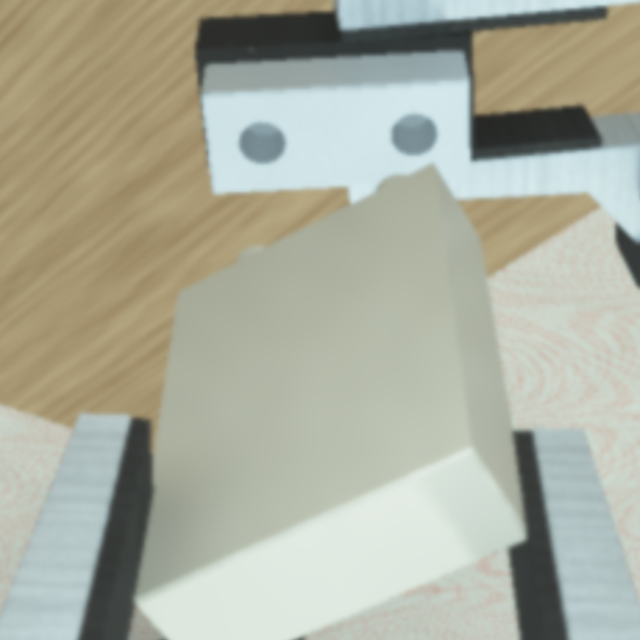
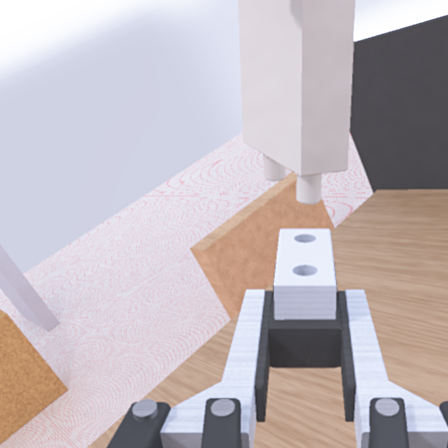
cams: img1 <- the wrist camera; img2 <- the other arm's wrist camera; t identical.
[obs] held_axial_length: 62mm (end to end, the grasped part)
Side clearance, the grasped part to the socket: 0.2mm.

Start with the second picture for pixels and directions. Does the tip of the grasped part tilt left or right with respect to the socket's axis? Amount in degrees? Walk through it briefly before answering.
Tip at (290, 189)
30 mm back along its center line: (290, 63)
If it were straight, that would be at (289, 63)
The difference has a component of 1.7 px right
At about 4.35 px/mm, that's 1.7 / 4.35 = 0.4 mm
Its tail end leans asin(0.4 / 30) = 1° that way, so its tip points left
So: 1 degree left
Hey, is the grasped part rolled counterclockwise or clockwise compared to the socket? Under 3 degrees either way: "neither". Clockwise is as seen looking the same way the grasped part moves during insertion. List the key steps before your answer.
Across its tip, its midline runs from (280, 190) to (300, 187)
Matched to the socket, that would run from (279, 189) to (301, 189)
So it's rolled about 27° counterclockwise
So: counterclockwise
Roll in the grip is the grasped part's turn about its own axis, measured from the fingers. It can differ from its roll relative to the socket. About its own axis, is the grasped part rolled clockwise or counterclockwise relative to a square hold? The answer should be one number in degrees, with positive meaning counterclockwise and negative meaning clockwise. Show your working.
Across its tip, its midline runs from (280, 190) to (300, 187)
Square in the fingers, that would run from (279, 188) to (301, 189)
So it's rolled about 32° counterclockwise
So: 32
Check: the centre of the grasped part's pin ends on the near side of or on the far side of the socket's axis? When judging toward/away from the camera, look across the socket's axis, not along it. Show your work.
The second picture: tip at (290, 189), socket at (305, 253)
The first picture: tip at (327, 228), socket at (338, 139)
Let g be the gap along the axis, d the offset away from the second picture's camera, and s the offset to the right in the second picture
s ≈ -3.6 mm
In the second picture it looks 16.1 mm out along the axis: 0.91 g + 0.42 d + 0.01 s = 16.1
In the first picture it looks -1.6 mm across the axis (right is positive): -1.0 d - 0.05 s = -1.6
Solving: g = 16.9 mm, d = 1.8 mm
So: far side
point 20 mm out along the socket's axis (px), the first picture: (339, 214)
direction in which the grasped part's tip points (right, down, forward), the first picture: [-0.02, -0.56, 0.83]
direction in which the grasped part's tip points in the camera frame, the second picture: [-0.02, 0.91, 0.41]
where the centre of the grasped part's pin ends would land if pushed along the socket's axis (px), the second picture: (291, 250)
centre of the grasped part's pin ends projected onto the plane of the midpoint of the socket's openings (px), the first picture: (327, 164)
